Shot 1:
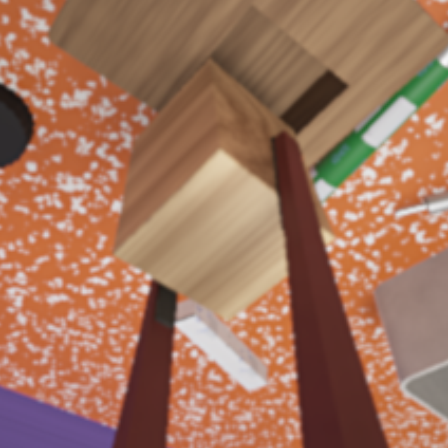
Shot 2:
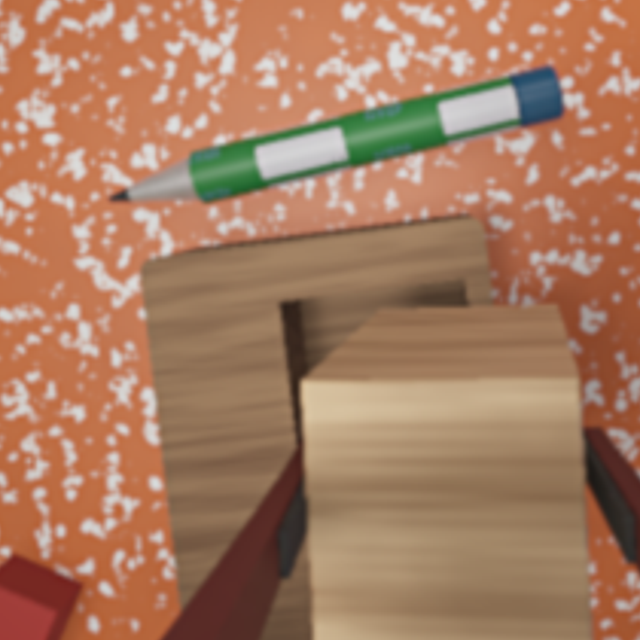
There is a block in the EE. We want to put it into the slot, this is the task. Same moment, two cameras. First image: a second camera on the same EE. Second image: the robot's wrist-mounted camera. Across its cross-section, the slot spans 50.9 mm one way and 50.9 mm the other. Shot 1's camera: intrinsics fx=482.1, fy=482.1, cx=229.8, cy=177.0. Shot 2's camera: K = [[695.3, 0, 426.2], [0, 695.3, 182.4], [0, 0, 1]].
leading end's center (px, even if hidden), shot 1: [214, 135]
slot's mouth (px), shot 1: [258, 94]
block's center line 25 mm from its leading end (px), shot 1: [217, 168]
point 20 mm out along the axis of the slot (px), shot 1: [261, 121]
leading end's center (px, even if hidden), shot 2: [471, 395]
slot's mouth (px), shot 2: [383, 383]
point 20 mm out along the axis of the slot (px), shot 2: [376, 406]
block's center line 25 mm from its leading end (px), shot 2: [464, 428]
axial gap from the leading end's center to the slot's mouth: 6.2 mm
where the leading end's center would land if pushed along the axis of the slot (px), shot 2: [470, 388]
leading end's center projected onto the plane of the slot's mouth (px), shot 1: [214, 127]

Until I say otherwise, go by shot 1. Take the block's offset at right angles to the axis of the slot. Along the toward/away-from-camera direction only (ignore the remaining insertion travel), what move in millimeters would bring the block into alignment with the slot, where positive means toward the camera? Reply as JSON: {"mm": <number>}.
{"mm": 15.0}

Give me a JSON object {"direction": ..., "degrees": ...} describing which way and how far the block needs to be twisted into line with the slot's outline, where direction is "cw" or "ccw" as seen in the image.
{"direction": "ccw", "degrees": 4}

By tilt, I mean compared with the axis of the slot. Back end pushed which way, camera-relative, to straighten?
Away from the camera.

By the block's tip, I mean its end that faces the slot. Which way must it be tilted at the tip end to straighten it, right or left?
right

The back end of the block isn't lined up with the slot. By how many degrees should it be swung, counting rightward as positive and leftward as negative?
-4°

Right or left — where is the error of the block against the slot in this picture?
Left
